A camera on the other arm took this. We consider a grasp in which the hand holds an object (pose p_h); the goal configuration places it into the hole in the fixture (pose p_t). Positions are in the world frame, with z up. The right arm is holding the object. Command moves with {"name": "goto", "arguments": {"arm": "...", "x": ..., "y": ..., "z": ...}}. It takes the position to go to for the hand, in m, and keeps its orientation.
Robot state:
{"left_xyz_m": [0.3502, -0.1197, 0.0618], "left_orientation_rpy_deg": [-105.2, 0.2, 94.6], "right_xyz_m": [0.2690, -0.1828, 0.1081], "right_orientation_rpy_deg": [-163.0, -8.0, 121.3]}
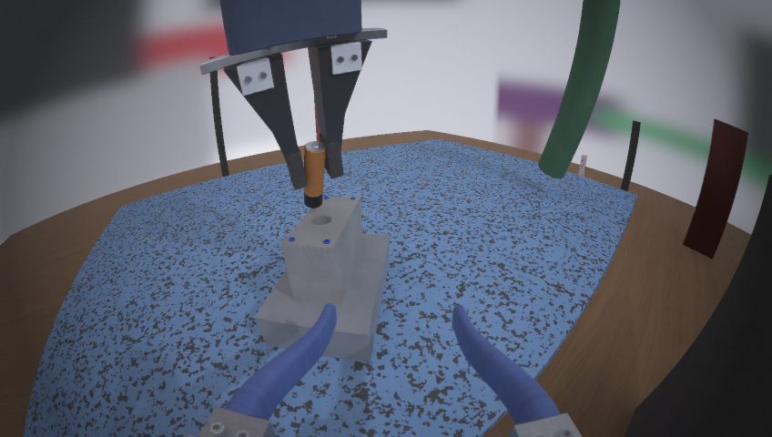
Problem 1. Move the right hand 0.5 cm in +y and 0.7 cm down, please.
{"name": "goto", "arguments": {"arm": "right", "x": 0.2690, "y": -0.1778, "z": 0.1011}}
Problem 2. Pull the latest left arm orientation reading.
[-105.2, 0.2, 94.6]
